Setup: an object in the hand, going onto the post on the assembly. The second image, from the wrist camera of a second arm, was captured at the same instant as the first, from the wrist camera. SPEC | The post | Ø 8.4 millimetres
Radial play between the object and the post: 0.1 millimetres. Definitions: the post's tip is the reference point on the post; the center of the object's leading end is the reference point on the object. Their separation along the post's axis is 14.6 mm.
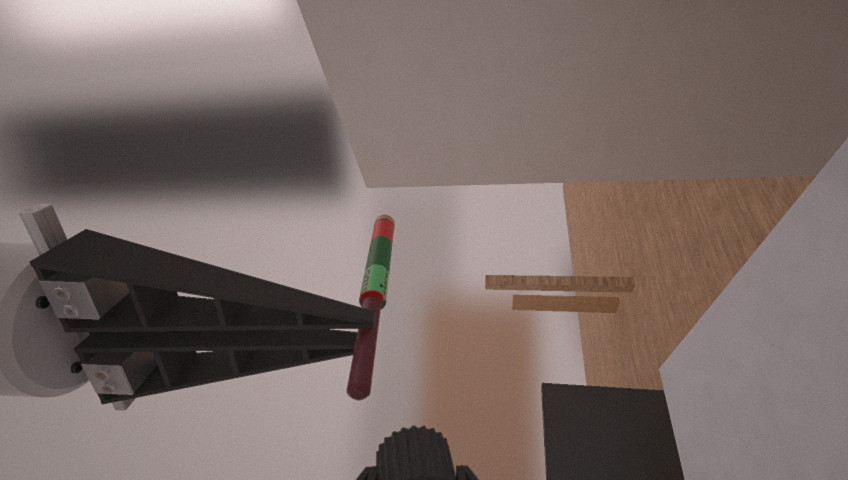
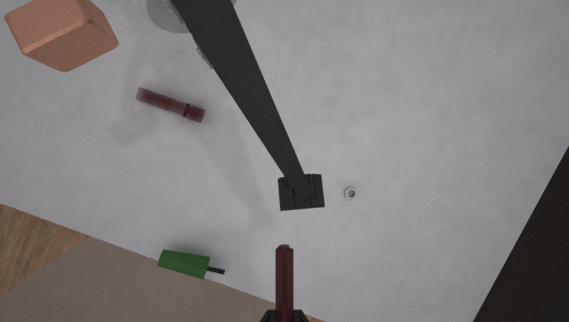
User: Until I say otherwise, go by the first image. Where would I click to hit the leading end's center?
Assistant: (412, 452)

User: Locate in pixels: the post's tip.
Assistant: (357, 395)

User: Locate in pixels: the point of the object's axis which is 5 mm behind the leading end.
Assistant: (414, 466)

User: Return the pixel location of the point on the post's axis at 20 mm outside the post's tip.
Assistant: (349, 448)

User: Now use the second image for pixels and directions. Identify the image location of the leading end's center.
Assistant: (302, 209)

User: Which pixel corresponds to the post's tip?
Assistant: (284, 245)

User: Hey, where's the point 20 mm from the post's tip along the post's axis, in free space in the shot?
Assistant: (284, 202)

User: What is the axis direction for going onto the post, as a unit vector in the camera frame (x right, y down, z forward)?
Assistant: [0.00, 1.00, -0.06]

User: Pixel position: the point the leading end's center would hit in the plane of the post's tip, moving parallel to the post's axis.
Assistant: (302, 236)

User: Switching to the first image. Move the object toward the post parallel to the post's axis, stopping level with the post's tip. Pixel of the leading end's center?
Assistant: (413, 414)

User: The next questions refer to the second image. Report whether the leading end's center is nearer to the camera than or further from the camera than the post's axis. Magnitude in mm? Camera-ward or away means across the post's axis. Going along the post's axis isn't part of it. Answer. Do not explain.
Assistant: Further, 19.5 mm

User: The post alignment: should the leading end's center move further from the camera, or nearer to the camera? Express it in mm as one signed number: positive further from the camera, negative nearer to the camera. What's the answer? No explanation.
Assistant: -19.5

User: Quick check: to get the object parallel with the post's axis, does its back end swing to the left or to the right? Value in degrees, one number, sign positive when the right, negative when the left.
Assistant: 5

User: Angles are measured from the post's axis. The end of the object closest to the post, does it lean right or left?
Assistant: It leans right.

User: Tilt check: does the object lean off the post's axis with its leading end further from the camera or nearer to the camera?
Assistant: Nearer

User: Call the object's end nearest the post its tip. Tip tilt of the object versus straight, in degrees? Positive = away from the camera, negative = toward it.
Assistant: -7°
